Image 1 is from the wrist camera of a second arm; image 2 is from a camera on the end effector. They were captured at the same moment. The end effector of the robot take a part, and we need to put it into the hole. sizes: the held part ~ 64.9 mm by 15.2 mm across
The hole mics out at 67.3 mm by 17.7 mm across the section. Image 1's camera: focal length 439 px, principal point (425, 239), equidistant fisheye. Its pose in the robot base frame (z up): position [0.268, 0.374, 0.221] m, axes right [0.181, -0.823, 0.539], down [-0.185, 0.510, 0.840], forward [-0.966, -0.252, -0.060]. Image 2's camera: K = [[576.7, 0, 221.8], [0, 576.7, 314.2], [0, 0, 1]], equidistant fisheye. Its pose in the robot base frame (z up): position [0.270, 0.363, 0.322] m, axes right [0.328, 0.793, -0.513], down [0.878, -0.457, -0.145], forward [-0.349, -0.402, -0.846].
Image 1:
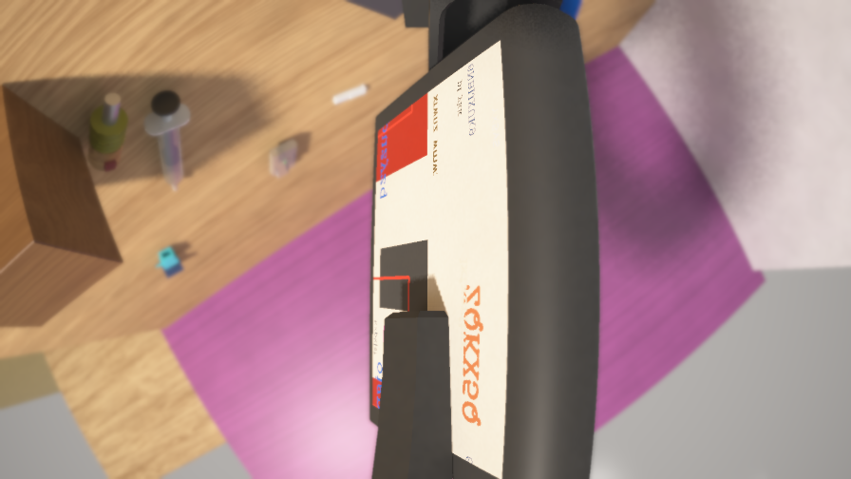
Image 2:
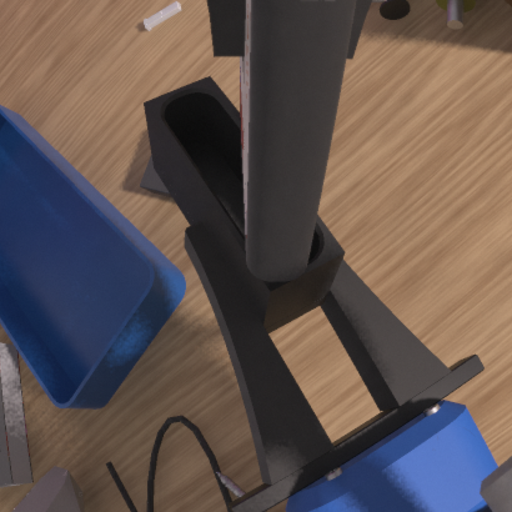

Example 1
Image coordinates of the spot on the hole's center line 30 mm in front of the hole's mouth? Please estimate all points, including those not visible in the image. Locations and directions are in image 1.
(483, 212)
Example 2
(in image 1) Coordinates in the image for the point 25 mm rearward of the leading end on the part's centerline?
(457, 192)
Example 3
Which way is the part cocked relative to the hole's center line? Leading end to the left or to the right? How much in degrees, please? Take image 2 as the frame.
2 deg right
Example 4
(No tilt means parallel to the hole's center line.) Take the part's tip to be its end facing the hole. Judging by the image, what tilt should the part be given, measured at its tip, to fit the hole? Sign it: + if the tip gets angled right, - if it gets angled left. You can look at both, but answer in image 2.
-2°
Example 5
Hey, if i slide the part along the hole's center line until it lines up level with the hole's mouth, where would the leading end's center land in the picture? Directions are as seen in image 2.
(270, 183)
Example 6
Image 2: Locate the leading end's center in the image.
(270, 177)
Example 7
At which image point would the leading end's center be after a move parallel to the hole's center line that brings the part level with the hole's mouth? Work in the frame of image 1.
(456, 71)
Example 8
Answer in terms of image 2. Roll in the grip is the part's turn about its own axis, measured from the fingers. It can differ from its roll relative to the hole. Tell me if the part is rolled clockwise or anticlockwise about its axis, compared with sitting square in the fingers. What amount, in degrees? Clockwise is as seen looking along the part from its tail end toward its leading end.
0 deg
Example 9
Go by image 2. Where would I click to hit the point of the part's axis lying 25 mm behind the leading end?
(275, 111)
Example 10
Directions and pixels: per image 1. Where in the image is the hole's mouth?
(477, 91)
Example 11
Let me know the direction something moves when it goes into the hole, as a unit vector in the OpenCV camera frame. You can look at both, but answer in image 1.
[0.00, -0.98, 0.19]
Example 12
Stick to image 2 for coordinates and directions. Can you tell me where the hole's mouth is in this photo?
(236, 169)
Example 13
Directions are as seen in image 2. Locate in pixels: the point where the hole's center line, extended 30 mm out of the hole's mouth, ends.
(240, 95)
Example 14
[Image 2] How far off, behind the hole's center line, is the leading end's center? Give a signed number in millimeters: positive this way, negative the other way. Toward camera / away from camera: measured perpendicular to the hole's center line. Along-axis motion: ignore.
-3.7
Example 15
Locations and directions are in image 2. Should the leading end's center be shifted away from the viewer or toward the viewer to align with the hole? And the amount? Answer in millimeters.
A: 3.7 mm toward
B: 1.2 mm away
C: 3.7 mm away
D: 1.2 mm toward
C
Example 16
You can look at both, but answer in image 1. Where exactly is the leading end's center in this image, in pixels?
(456, 81)
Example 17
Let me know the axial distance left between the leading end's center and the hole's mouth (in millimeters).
2.7
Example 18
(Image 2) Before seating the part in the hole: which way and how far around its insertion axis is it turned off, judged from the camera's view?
clockwise 29°
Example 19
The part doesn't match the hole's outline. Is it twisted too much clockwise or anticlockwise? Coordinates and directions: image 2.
clockwise
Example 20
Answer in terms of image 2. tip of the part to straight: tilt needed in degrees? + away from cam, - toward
+4°
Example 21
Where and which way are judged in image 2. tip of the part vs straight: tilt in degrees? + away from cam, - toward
-4°
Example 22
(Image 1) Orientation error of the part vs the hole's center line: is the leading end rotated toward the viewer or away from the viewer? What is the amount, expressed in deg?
4 deg toward
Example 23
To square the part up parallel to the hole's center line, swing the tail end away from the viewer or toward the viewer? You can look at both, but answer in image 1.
Toward
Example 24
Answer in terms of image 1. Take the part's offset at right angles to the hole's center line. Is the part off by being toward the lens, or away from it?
Toward the lens, 9.1 mm.
